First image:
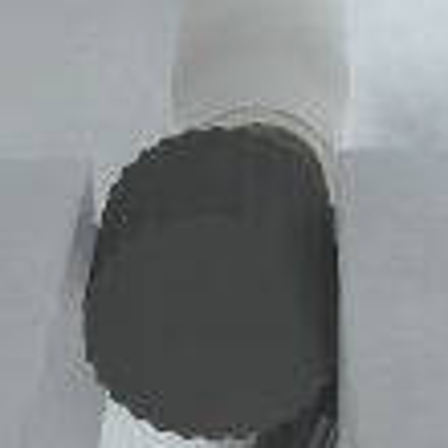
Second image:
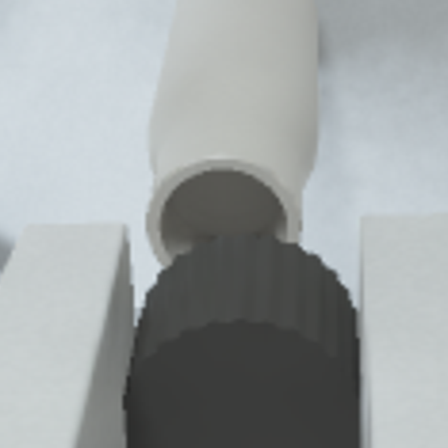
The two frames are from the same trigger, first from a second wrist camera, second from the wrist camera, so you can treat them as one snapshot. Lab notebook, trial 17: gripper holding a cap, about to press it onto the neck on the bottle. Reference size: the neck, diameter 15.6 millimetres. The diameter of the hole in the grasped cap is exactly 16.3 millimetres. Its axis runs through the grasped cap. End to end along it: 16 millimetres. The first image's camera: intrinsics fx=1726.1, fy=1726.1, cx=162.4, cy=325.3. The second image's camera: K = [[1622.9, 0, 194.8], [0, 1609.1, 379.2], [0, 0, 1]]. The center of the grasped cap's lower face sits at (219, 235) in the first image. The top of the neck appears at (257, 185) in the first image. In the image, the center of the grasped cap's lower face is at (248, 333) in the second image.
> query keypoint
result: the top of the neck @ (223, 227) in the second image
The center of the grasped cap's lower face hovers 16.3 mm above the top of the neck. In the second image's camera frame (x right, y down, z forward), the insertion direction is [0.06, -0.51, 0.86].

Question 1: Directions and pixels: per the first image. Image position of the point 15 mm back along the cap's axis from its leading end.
(212, 324)
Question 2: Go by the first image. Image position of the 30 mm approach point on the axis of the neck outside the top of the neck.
(251, 348)
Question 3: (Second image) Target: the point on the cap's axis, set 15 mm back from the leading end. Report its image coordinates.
(242, 418)
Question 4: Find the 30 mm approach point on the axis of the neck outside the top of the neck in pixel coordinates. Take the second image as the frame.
(206, 380)
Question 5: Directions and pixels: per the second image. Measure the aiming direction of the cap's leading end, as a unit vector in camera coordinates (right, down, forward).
[0.06, -0.50, 0.86]
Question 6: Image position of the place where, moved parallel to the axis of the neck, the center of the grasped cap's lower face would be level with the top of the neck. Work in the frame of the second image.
(253, 254)
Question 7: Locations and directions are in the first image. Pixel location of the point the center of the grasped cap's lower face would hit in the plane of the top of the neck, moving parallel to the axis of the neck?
(225, 156)
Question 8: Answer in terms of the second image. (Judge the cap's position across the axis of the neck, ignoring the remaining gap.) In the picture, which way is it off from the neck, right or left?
right
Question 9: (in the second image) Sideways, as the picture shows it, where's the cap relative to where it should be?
Too far right
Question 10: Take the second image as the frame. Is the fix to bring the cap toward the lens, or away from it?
Toward the lens, 2.7 mm.
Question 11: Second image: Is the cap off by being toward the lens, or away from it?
Away from the lens, 2.7 mm.
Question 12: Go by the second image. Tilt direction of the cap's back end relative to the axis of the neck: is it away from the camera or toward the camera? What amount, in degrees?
0 deg
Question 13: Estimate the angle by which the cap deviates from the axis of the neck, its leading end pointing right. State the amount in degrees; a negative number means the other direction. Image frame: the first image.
0
